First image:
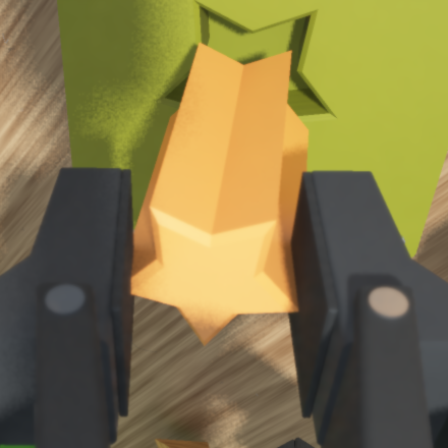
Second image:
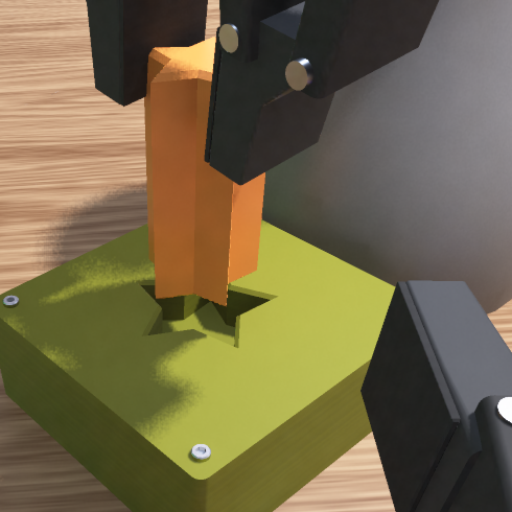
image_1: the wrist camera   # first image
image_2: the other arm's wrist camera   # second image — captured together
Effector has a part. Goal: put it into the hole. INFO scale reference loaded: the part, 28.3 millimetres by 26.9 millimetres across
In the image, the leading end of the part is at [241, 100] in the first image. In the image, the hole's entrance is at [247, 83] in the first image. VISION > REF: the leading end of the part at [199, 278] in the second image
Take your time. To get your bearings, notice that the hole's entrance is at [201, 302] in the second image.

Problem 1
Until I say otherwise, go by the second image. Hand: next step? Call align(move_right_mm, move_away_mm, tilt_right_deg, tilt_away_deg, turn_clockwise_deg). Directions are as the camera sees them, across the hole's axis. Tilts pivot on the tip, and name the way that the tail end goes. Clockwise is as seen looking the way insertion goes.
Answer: align(0.7, -0.4, 0, 0, 0)
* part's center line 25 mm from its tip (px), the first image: [228, 169]
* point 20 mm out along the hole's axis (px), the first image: [239, 133]
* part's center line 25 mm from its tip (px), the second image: [201, 189]
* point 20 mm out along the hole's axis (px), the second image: [202, 236]
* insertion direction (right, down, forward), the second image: [0.03, 0.73, 0.68]
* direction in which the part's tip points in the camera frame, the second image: [0.03, 0.73, 0.68]
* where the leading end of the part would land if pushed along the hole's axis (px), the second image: [198, 301]
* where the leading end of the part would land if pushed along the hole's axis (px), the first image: [244, 83]
